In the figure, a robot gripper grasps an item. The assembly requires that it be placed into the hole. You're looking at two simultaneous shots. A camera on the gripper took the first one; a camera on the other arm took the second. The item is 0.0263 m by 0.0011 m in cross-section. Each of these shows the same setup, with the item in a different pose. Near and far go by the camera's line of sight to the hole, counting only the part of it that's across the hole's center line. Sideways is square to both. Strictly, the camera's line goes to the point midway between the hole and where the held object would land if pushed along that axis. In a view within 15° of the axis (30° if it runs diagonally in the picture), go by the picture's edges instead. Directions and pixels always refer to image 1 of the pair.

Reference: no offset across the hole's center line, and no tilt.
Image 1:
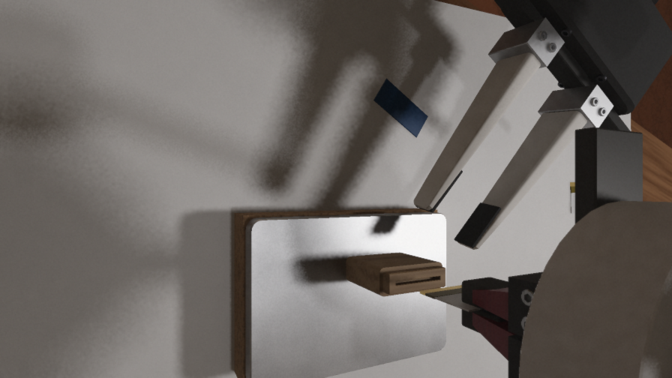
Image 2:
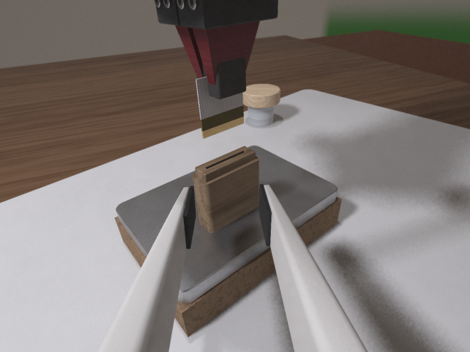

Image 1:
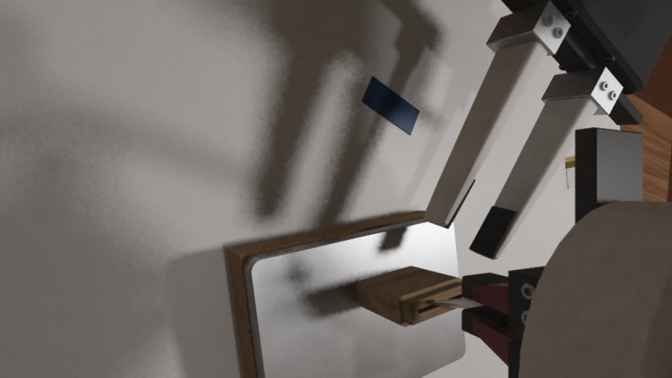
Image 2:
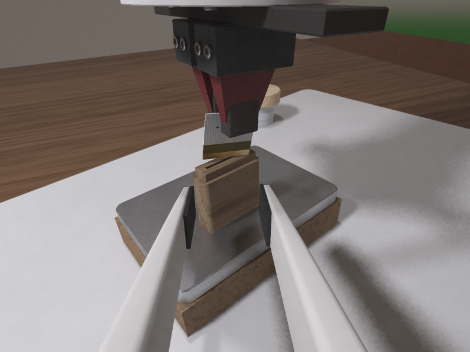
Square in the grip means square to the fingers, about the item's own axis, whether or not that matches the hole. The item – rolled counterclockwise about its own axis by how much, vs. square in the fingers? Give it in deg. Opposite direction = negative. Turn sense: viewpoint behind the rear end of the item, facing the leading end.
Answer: -14

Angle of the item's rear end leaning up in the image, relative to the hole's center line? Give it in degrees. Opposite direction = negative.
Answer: 14

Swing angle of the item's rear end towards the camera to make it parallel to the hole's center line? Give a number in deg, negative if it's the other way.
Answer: -8

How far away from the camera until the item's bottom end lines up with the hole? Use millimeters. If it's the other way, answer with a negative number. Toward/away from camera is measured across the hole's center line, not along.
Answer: 0.0

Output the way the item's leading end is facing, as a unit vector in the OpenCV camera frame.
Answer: [-0.44, 0.28, 0.86]

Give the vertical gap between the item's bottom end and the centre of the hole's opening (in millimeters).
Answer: 1.6 mm

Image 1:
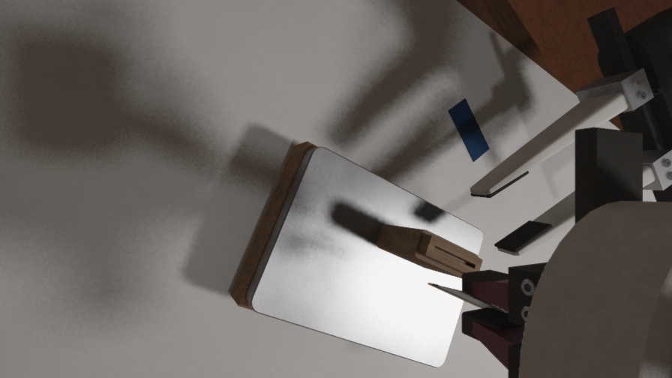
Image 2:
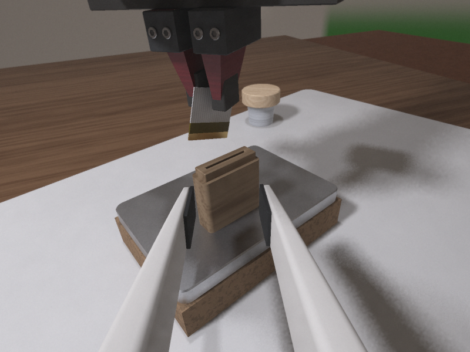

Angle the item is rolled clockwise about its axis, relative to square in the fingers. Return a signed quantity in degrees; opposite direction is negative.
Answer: 25

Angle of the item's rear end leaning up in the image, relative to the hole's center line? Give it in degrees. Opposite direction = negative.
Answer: 3

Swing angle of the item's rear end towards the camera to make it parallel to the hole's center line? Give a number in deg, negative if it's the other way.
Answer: -15

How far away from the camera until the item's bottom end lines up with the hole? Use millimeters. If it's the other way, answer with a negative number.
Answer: 2.4

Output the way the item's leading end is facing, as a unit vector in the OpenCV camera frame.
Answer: [-0.20, 0.13, 0.97]

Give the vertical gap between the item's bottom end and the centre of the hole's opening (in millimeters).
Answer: 6.0 mm

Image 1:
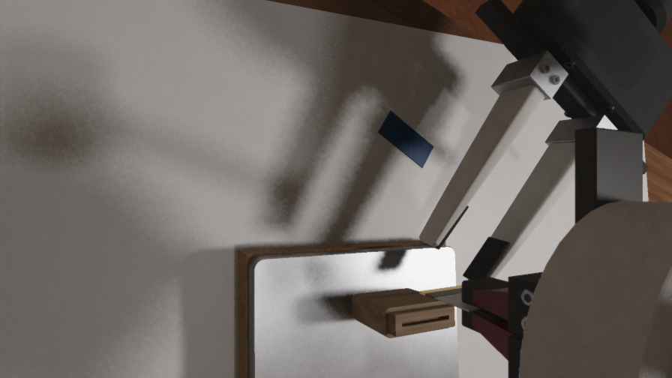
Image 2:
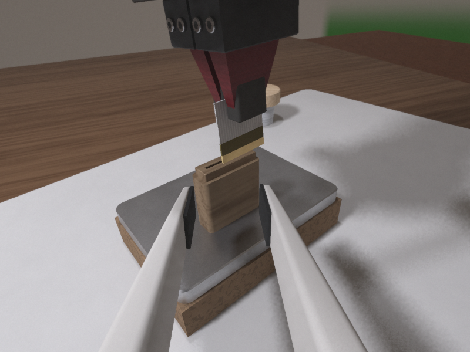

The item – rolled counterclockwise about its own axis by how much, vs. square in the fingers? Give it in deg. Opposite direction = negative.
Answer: 0

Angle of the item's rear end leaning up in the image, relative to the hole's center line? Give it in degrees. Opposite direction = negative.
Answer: -2

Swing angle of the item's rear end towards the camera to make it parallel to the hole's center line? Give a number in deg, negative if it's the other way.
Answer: 3

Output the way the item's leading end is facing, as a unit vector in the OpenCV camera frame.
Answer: [-0.44, 0.00, 0.90]

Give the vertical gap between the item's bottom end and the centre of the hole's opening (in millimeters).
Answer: 11.2 mm

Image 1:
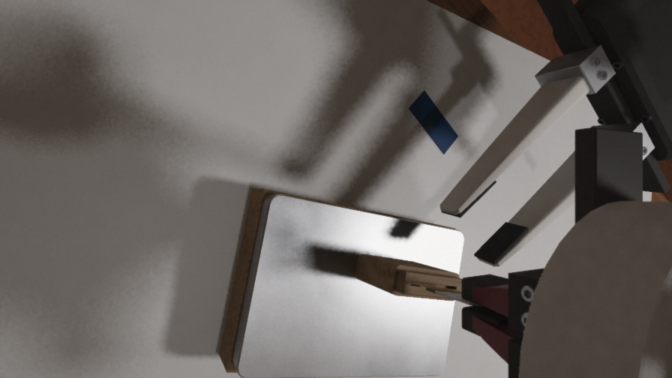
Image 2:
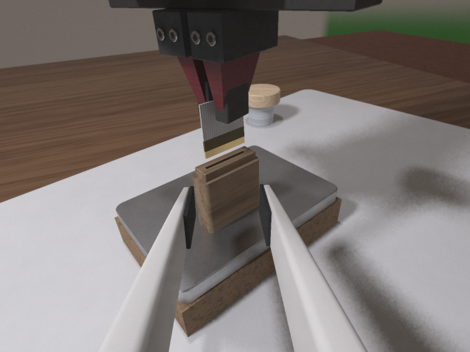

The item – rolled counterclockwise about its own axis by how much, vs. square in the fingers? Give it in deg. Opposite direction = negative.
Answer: -11

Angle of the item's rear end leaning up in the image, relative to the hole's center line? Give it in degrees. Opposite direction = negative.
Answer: 0

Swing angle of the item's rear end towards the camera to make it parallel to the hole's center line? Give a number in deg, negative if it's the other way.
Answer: 0

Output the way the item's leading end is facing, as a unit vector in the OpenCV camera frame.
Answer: [-0.44, 0.00, 0.90]

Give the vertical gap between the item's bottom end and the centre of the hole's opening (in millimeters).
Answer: 5.6 mm

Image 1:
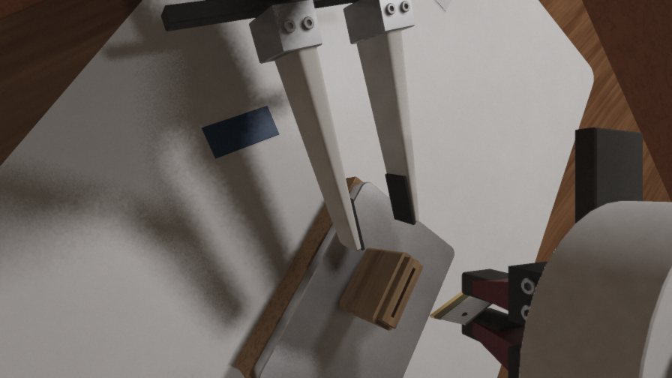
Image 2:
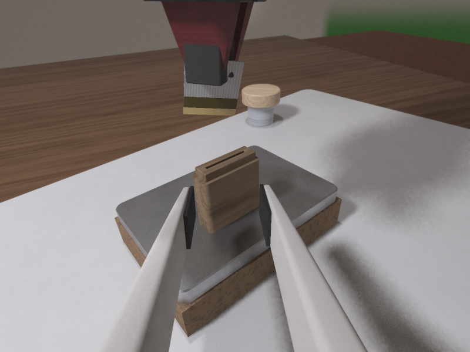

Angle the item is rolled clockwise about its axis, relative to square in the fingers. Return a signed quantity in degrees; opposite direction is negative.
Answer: -29

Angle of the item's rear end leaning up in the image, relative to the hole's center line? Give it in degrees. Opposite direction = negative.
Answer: 4

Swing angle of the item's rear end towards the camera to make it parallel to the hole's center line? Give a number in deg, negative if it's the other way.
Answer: -17

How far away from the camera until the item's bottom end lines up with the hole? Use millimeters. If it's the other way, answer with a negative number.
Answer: -6.9

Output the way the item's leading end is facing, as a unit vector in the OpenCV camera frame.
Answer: [-0.23, 0.21, 0.95]

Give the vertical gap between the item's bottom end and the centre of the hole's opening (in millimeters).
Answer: 25.6 mm
